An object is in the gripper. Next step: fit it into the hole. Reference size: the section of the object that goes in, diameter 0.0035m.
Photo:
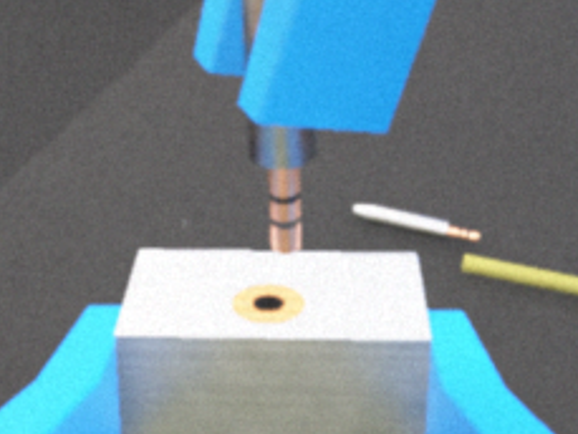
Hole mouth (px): (268, 303)
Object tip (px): (286, 249)
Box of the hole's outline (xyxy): [252, 294, 284, 312]
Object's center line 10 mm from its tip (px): (284, 180)
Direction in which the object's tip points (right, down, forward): [0.02, 0.89, 0.46]
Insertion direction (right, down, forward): [-0.01, 0.93, 0.36]
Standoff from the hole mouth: 10.9 mm
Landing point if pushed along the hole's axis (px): (285, 325)
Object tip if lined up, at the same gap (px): (268, 229)

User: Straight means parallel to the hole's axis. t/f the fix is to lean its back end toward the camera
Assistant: false

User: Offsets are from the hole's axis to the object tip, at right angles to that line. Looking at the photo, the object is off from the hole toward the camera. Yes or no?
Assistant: Yes
